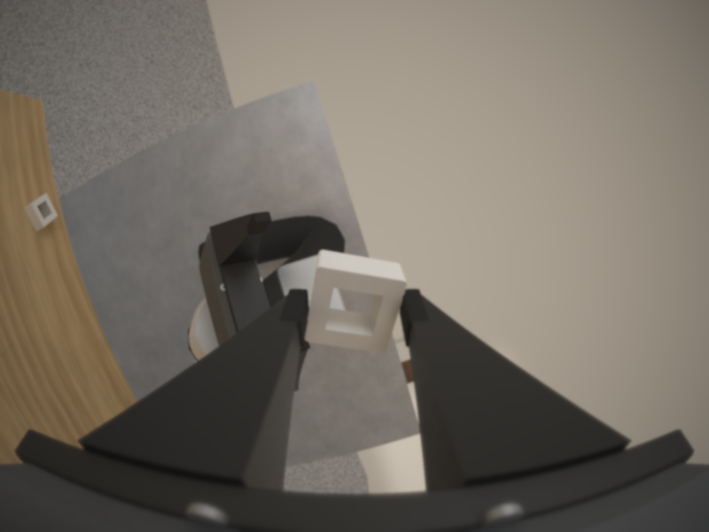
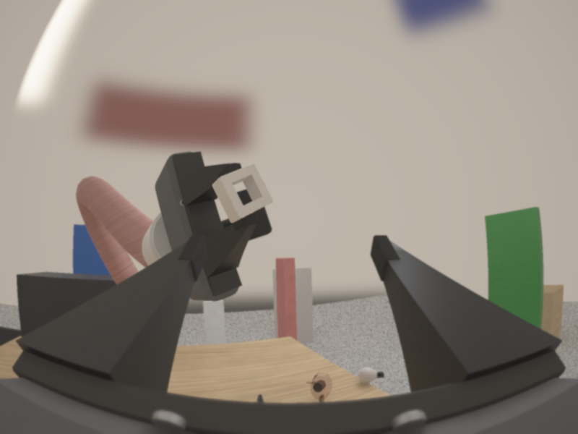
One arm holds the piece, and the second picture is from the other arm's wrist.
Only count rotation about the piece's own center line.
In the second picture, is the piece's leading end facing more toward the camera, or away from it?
toward

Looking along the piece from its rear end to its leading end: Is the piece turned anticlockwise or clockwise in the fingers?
clockwise
